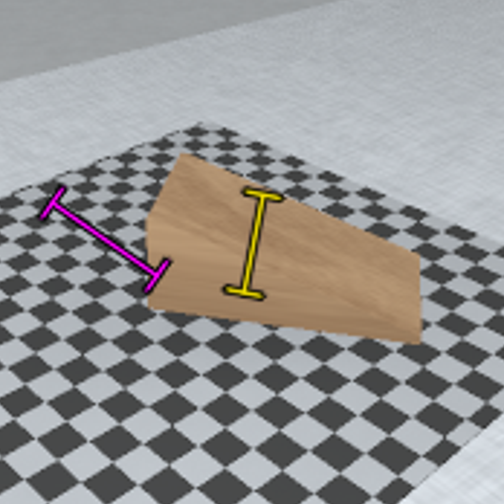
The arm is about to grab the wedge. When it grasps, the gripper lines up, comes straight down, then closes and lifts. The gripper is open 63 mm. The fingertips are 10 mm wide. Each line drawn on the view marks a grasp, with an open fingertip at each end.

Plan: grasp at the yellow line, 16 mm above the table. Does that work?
Yes.
